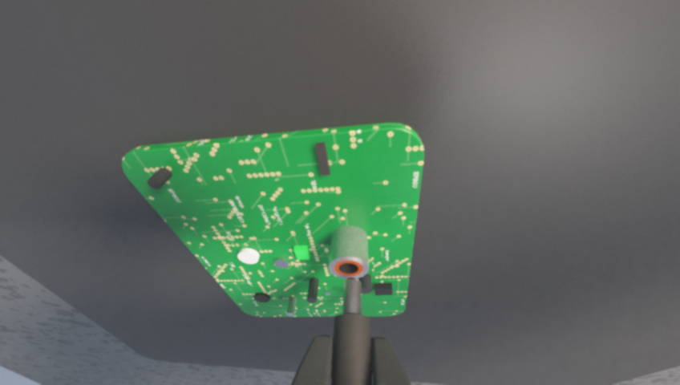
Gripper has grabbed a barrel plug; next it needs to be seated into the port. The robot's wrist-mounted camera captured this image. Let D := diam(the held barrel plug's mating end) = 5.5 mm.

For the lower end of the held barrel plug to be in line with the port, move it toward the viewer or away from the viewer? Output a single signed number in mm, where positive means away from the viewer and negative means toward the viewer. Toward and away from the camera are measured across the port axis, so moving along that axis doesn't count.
-3
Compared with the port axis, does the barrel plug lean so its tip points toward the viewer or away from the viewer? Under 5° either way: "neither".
Toward
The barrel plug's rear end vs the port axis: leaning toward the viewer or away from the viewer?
Away
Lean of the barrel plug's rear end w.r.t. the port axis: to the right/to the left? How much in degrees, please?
0°
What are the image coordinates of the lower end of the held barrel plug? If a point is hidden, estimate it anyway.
[352, 280]
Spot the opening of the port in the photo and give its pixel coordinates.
[348, 268]
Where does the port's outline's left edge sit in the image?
[338, 268]
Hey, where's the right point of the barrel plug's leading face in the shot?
[358, 280]
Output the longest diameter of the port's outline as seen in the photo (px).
20 px
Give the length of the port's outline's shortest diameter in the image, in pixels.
11 px
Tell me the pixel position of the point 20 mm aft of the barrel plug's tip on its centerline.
[351, 357]
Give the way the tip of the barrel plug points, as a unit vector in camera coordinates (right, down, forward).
[0.04, -0.74, 0.67]
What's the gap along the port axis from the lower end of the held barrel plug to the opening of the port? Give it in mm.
2 mm
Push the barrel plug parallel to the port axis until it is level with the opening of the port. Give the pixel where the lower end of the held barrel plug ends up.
[352, 274]
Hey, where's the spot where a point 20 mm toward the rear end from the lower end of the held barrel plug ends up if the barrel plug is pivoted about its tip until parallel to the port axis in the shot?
[351, 355]
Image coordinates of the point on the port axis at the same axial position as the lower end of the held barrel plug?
[348, 274]
